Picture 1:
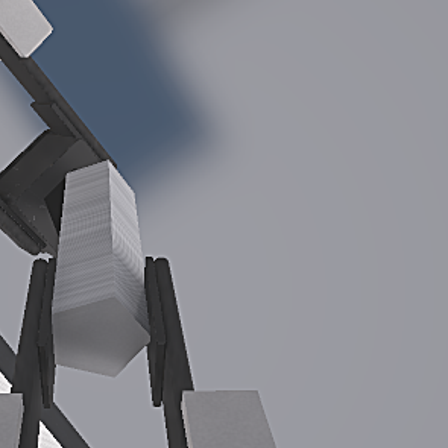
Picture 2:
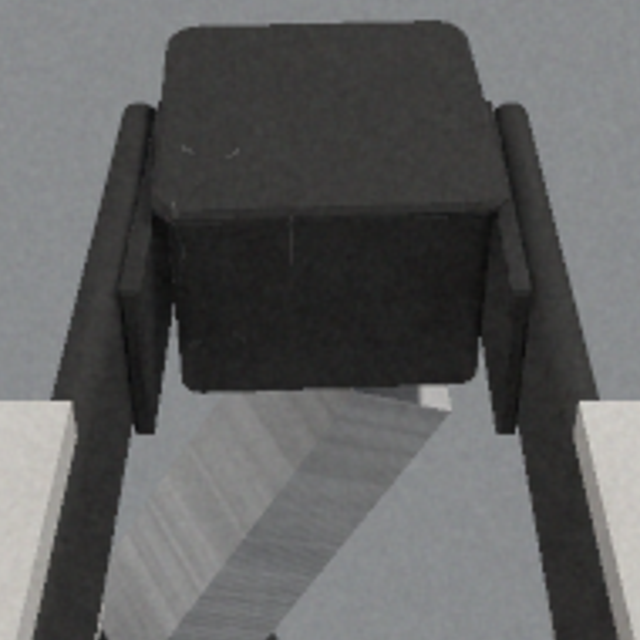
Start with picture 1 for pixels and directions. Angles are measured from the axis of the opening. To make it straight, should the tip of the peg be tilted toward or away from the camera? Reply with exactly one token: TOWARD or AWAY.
TOWARD
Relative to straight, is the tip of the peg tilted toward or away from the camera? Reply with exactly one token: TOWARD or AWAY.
AWAY
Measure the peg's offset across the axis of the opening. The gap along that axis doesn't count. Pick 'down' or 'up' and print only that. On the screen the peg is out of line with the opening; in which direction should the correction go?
down
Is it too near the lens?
No
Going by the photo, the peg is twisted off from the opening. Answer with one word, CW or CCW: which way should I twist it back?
CCW
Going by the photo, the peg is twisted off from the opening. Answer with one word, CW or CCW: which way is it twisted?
CW
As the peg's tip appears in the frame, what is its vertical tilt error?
Tip tilted up
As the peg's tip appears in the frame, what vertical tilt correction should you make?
Tip tilted down
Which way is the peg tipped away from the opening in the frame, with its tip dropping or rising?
rising
